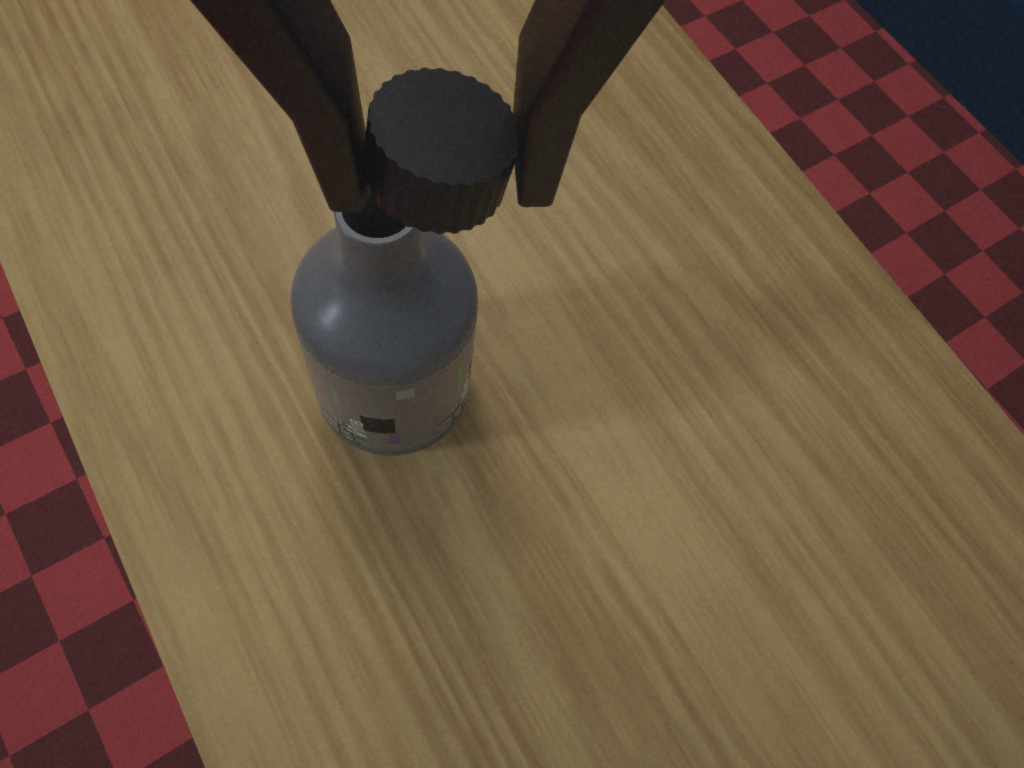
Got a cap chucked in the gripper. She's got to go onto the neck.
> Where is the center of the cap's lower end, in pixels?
(434, 175)

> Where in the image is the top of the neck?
(377, 208)

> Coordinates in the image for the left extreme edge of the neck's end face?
(333, 208)

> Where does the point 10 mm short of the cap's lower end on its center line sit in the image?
(444, 130)

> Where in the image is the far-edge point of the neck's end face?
(376, 173)

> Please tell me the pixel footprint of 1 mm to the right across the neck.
5.5

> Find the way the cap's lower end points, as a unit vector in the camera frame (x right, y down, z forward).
[-0.23, 0.45, 0.86]

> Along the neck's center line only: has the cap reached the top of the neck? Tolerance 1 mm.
No

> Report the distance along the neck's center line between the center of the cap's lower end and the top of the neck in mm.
20.6 mm

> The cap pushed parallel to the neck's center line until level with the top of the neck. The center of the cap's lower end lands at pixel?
(433, 248)

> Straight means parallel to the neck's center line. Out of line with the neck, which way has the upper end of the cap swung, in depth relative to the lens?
Away from the lens

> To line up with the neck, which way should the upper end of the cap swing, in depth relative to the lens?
Toward the lens

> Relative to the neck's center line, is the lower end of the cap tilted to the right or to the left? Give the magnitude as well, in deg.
8° left

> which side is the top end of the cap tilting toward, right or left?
right

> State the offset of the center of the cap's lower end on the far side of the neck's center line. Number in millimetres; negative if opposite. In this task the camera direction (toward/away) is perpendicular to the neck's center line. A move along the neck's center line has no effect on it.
-9.0

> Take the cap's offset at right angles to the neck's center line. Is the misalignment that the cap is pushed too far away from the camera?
No

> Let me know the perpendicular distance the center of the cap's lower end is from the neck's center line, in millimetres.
13.3
